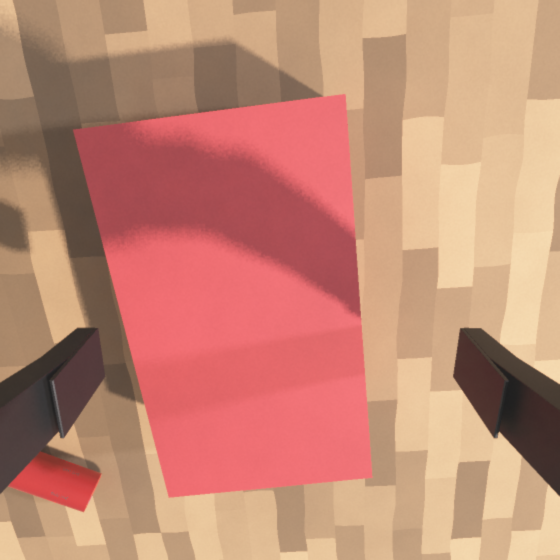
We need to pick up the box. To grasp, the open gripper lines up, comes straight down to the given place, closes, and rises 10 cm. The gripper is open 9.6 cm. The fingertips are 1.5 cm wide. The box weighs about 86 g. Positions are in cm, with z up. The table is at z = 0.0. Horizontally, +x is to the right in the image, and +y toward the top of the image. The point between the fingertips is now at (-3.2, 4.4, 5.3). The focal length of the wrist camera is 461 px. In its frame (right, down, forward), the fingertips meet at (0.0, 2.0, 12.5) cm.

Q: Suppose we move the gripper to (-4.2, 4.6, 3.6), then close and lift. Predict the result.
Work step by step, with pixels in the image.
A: Open fingertips: (89, 319) and (404, 319)
Their height above the table: 3.6 cm
Way in: clear.
The fingers overlap it by 0.6 cm from their tips.
Width at the pads: 7.0 cm
Once gripped, the pads press on it about 5° from head-on.
Weight: about 86 g
Center of mass: (247, 300), 0.1 cm horizontally from the middle of where it's gripped
The pads can hold that.
Answer: It's held firmly, and lifts cleanly.

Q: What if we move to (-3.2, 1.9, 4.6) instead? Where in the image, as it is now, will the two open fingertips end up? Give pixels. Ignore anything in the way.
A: (121, 413) and (437, 413)
